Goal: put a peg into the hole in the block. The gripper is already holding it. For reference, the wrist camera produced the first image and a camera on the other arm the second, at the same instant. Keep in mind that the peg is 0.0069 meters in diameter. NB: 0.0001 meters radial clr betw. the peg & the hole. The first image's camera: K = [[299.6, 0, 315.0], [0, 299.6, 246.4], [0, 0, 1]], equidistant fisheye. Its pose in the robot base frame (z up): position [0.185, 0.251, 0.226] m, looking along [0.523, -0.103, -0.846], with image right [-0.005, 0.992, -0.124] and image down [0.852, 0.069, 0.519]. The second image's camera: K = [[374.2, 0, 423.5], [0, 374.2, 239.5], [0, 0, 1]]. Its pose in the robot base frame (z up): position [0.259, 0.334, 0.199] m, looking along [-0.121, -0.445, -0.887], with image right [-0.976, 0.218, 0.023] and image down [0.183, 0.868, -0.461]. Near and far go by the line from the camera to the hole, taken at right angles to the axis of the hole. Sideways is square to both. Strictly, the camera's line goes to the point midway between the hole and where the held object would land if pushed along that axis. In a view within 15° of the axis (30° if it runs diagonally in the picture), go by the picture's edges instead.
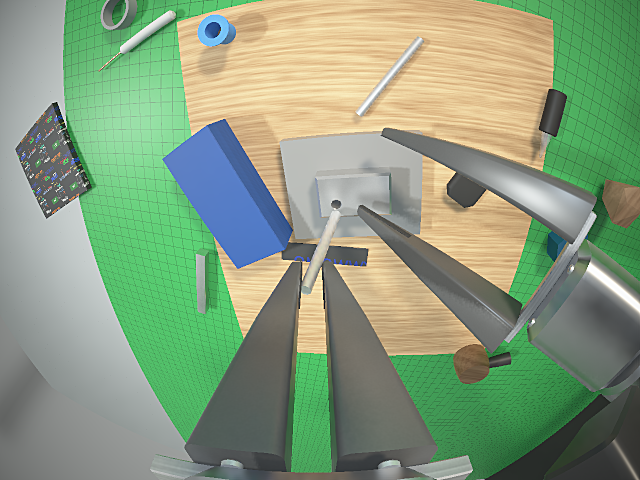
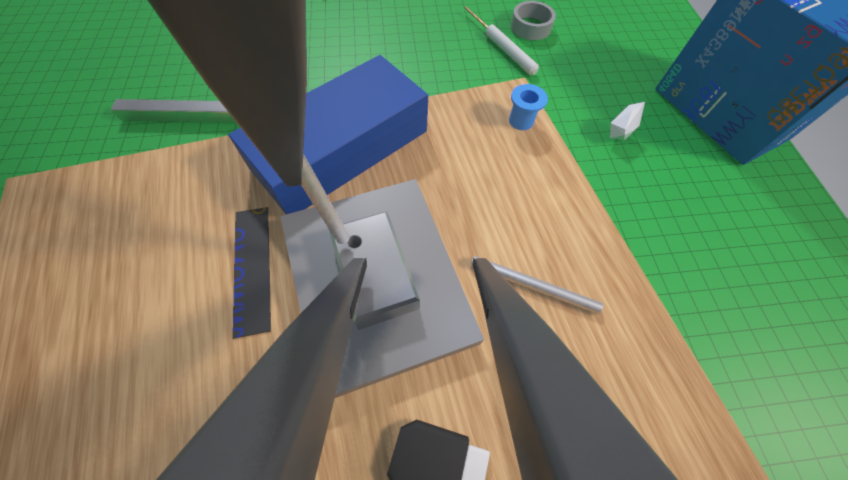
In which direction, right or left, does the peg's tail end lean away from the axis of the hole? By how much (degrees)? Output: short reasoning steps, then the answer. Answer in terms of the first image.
Leading end at [336, 214]
50 mm back along its center line: [317, 261]
If it were straight, that would be at [330, 252]
The difference has a component of 11.9 px left
At about 1.75 px/mm, that's 11.9 / 1.75 = 6.8 mm
Its tail end leans asin(6.8 / 50) = 8° that way, so its leading end points right
Answer: Left, 8°
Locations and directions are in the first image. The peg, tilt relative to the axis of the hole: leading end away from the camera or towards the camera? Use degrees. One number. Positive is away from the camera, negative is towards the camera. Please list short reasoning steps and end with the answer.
Leading end at [336, 214]
50 mm back along its center line: [317, 261]
If it were straight, that would be at [330, 252]
The difference has a component of 11.9 px away from the camera
At about 1.46 px/mm, that's 11.9 / 1.46 = 8.2 mm
Its tail end leans asin(8.2 / 50) = 9° that way, so its leading end points towards the camera
Answer: -9
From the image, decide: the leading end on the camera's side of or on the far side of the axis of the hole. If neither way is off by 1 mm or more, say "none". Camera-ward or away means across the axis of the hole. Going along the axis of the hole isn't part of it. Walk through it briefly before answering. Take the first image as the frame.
The first image: leading end at [336, 214], hole at [336, 204]
The second image: leading end at [342, 238], hole at [354, 241]
Let g be the gap along the axis, d the offset away from the first image's camera, and s the offset to the right in the first image
s ≈ 0.8 mm
In the first image it looks 6.9 mm out along the axis: 0.4 g + 0.92 d = 6.9
In the second image it looks -4.9 mm across the axis (right is positive): -0.97 d - 0.23 s = -4.9
Solving: g = 6.1 mm, d = 4.9 mm
Answer: Far side
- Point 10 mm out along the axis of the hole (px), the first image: [335, 210]
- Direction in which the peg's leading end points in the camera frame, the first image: [0.27, -0.62, 0.73]
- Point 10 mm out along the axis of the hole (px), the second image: [351, 232]
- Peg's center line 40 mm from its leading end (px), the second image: [310, 183]
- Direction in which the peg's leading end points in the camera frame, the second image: [0.16, 0.55, 0.82]
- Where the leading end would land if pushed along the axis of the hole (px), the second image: [345, 244]
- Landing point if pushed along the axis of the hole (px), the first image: [336, 210]
